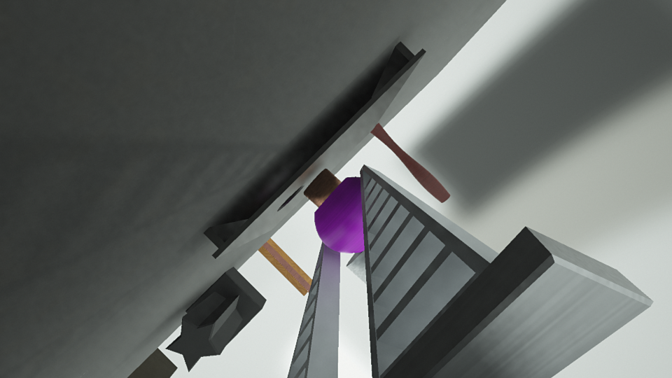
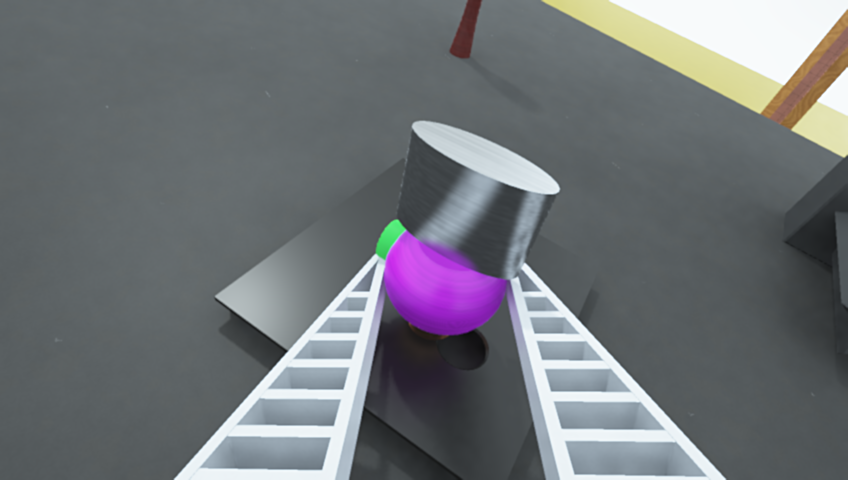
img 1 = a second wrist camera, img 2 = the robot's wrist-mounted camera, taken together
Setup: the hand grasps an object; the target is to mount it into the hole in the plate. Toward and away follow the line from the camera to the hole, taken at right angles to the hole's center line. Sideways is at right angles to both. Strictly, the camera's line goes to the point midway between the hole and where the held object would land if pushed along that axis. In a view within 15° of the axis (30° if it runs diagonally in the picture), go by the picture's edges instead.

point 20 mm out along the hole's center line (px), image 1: (320, 227)
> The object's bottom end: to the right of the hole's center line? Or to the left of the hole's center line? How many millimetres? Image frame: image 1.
right, 13.6 mm
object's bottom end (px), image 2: (430, 320)
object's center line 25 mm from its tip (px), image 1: (353, 215)
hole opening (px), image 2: (462, 345)
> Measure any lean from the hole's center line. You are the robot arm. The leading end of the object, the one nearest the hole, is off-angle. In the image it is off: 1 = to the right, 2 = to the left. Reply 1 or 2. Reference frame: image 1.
2
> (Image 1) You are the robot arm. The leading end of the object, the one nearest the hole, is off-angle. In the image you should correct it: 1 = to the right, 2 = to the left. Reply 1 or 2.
1
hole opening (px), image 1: (291, 197)
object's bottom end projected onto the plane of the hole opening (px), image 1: (311, 177)
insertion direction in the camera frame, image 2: [-0.22, 0.69, 0.69]
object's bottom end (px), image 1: (314, 180)
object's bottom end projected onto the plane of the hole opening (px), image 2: (429, 324)
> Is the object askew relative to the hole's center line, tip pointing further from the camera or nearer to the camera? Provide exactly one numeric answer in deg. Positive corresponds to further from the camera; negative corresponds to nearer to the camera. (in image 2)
0
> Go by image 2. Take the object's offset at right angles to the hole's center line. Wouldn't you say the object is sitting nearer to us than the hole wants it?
No
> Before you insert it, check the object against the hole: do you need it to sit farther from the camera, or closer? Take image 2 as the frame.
Closer
